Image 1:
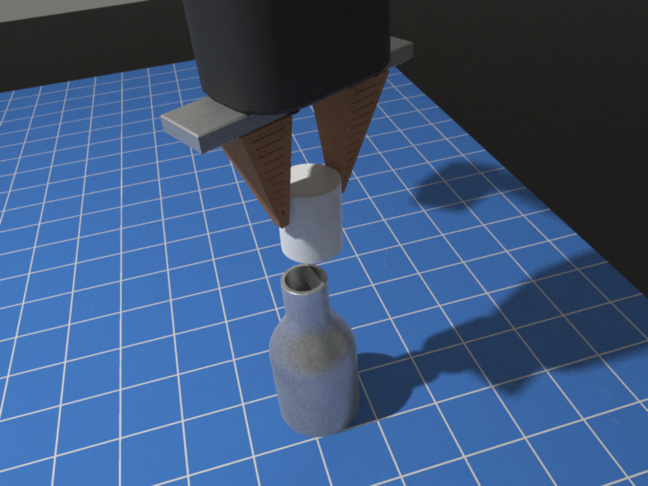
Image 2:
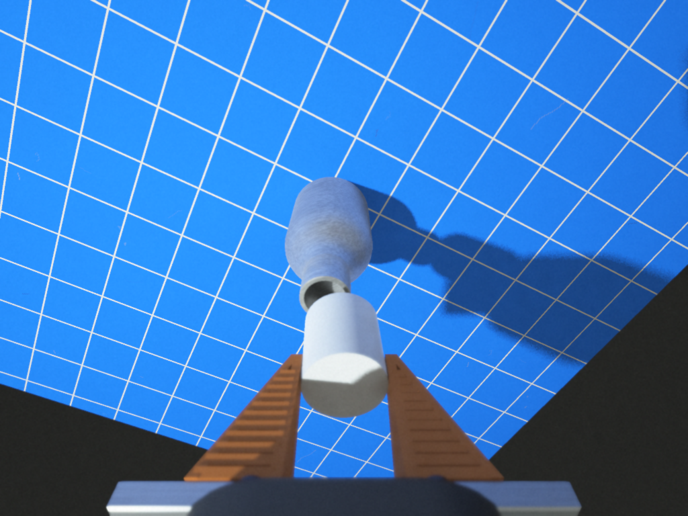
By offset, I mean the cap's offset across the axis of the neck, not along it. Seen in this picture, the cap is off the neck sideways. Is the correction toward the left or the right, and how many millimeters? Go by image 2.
Toward the left, 6.2 mm

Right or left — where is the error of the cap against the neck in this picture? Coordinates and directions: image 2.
Right

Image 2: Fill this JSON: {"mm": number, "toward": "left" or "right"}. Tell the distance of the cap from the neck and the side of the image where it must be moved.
{"mm": 6.2, "toward": "left"}

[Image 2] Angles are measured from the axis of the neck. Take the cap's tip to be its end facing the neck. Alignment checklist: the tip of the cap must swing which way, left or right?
right

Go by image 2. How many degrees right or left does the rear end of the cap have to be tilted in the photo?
2° left.
